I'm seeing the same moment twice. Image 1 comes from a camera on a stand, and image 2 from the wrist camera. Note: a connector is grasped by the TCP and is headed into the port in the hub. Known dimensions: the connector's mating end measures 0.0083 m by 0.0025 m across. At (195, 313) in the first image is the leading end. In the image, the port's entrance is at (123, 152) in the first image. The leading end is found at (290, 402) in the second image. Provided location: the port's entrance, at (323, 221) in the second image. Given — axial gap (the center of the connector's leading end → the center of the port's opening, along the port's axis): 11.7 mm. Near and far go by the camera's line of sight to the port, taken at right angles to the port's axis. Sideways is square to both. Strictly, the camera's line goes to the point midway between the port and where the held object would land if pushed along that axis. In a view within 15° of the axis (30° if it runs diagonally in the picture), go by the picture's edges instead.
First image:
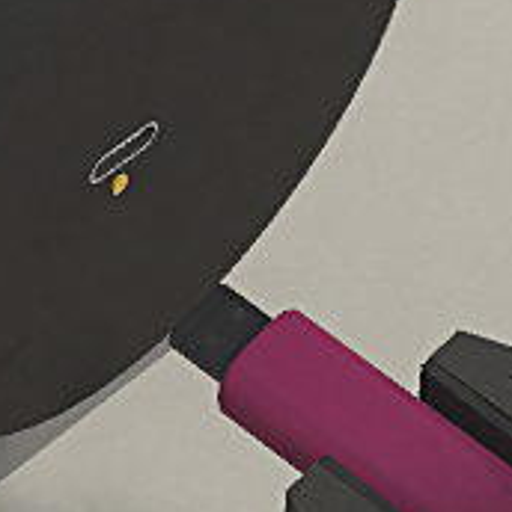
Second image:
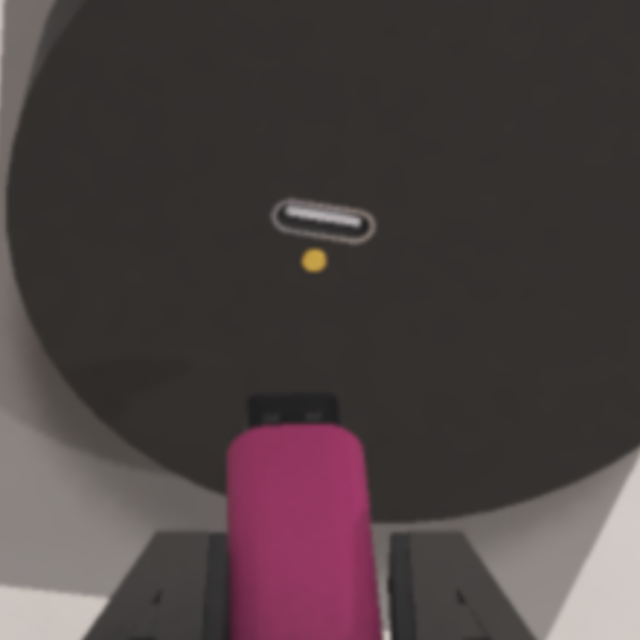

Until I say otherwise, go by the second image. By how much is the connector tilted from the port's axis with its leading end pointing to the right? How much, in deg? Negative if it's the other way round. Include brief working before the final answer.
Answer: Leading end at (290, 402)
20 mm back along its center line: (302, 575)
If it were straight, that would be at (293, 571)
The difference has a component of 8.2 px to the right
At about 12.8 px/mm, that's 8.2 / 12.8 = 0.6 mm
Its rear end leans asin(0.6 / 20) = 2° that way, so its leading end points to the left
Answer: -2

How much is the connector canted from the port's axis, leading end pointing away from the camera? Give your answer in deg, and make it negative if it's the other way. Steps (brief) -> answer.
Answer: If it were straight, the connector would be seen about 41° from end-on
It's seen about 43° from end-on
Its rear end leans 43 - 41 = 2° further from the camera, so its leading end points nearer to the camera
Answer: -2

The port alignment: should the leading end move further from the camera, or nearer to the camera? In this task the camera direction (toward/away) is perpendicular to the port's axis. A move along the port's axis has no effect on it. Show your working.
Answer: The second image: leading end at (290, 402), port at (323, 221)
The first image: leading end at (195, 313), port at (123, 152)
Let g be the gap along the axis, d the offset away from the second image's camera, and s the offset to the right in the second image
s ≈ -3.4 mm
In the second image it looks 15.5 mm out along the axis: 0.56 g + 0.83 d + 0.02 s = 15.5
In the first image it looks 14.0 mm out along the axis: 0.93 g + 0.34 d + 0.16 s = 14.0
Solving: g = 11.7 mm, d = 10.9 mm
Answer: Nearer

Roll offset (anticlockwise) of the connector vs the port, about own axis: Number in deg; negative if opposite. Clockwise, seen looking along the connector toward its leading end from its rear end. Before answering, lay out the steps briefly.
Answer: Across its leading end, its midline runs from (244, 403) to (337, 400)
Matched to the port, that would run from (245, 396) to (336, 407)
So it's rolled about 12° anticlockwise
Answer: 12
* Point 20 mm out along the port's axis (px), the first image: (291, 279)
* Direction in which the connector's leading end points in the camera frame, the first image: [-0.72, -0.49, 0.49]
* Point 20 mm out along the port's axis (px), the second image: (330, 365)
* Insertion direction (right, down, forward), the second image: [-0.02, -0.70, 0.72]
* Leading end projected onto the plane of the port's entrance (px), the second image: (289, 320)
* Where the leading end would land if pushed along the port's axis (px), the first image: (101, 239)
